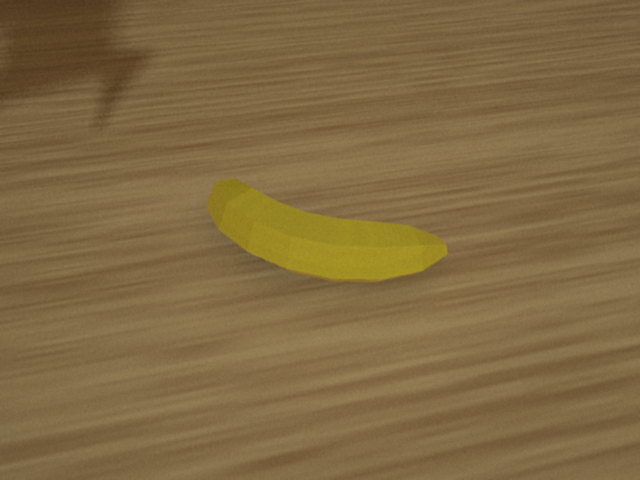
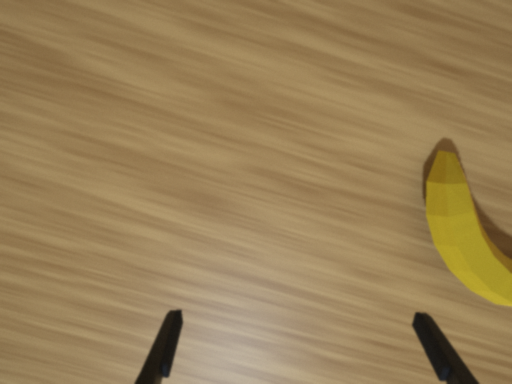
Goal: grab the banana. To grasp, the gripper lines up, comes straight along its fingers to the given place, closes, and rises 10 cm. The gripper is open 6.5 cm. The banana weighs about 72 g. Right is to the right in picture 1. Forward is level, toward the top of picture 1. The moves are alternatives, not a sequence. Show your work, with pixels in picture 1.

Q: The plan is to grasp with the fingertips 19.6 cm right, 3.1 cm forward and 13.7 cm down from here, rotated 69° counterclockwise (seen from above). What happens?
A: Open fingertips: (409, 198) and (447, 299)
Their height above the table: 1.3 cm
Way in: clear.
The fingers overlap it by 0.5 cm from their tips.
They meet a corner or a slope.
That's too steep for friction to hold.
Answer: It slips out of the fingers as they lift.

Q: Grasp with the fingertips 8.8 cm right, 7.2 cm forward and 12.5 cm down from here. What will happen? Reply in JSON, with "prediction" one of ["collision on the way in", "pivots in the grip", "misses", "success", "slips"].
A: Open fingertips: (155, 191) and (271, 154)
Their height above the table: 2.5 cm
Way in: clear.
Between the pads: nothing. They close 0.6 cm short of it.
Answer: {"prediction": "misses"}

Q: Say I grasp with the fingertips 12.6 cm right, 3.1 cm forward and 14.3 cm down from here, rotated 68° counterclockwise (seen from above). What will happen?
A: Open fingertips: (282, 207) and (288, 307)
Their height above the table: 0.7 cm
Way in: clear.
The fingers overlap it by 2.3 cm from their tips.
Width at the pads: 3.9 cm
Once gripped, the pads press on it about 15° from head-on.
Weight: about 72 g
Center of mass: (305, 234)
The pads can hold that.
Answer: It's held firmly, and lifts cleanly.
